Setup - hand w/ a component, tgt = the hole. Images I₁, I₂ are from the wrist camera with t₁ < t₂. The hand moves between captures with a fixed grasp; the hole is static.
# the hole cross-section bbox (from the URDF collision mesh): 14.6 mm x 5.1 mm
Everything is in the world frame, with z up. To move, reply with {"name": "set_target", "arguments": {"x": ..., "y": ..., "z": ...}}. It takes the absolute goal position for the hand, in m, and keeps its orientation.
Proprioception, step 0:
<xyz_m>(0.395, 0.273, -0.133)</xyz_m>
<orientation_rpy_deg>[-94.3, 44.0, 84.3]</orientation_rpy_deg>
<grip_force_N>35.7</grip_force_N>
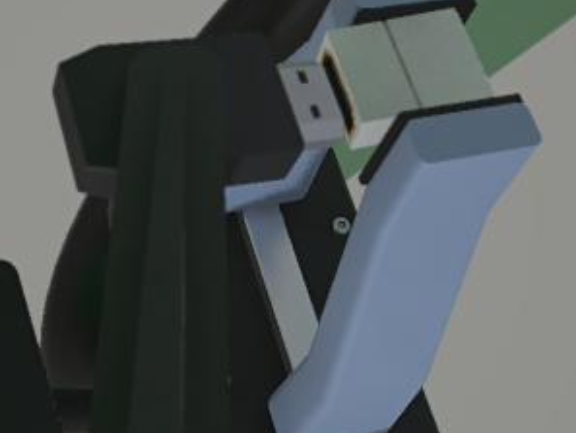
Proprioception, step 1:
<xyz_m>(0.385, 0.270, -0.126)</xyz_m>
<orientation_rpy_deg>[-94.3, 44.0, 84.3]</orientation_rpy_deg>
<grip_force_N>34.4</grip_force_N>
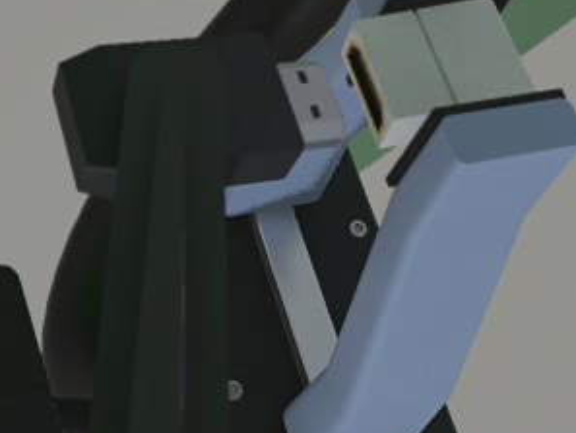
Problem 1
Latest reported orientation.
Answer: [-94.3, 44.0, 84.3]
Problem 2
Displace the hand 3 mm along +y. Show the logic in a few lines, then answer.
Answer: Now at (0.385, 0.270, -0.126)
Move by (0.000, 0.003, 0.000)
x: 0.385 + 0.000 = 0.385
y: 0.270 + 0.003 = 0.273
z: -0.126 + 0.000 = -0.126
Answer: {"name": "set_target", "arguments": {"x": 0.385, "y": 0.273, "z": -0.126}}
